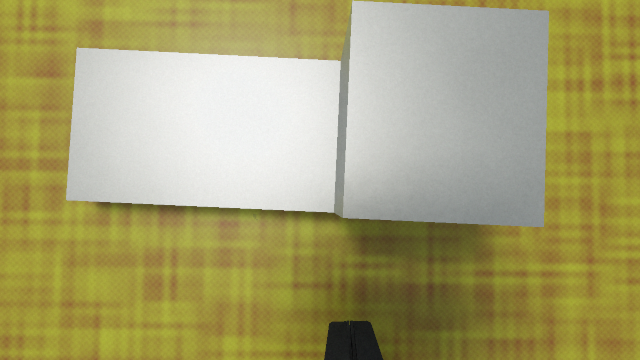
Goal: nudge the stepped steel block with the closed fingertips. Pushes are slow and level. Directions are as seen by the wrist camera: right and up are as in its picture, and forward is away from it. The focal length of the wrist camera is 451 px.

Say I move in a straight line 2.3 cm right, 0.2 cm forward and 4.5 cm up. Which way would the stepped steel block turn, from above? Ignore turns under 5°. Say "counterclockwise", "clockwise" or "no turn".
counterclockwise
